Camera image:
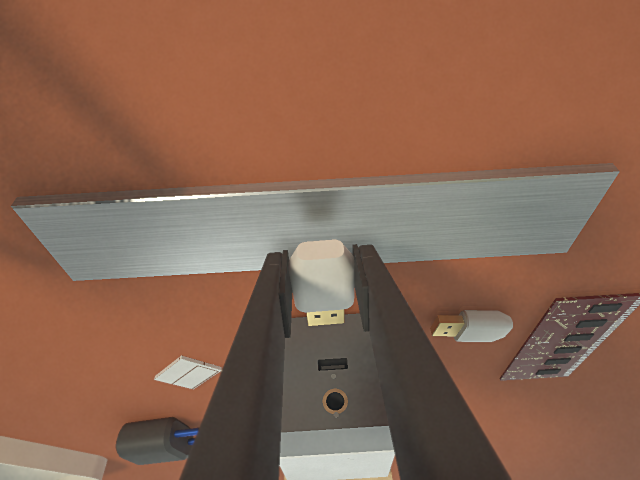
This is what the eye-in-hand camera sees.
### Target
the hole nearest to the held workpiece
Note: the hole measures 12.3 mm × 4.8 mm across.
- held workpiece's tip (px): [325, 318]
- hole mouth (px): [332, 364]
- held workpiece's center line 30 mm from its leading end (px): [321, 262]
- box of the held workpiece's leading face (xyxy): [307, 311, 344, 326]
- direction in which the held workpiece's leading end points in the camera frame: [0.05, 0.67, 0.74]
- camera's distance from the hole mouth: 17.3 cm
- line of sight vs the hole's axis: 25°
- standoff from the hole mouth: 40.7 mm
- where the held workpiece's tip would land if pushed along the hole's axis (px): [330, 370]
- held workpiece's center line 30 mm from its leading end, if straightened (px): [321, 262]
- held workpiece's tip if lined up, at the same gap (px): [329, 311]
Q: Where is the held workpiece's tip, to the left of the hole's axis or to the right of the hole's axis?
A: left
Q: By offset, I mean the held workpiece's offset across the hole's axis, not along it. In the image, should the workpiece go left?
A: No
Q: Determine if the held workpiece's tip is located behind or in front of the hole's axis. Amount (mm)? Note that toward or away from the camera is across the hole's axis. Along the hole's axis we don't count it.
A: in front, 2.7 mm
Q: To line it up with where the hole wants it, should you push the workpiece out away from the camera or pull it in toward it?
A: Push out
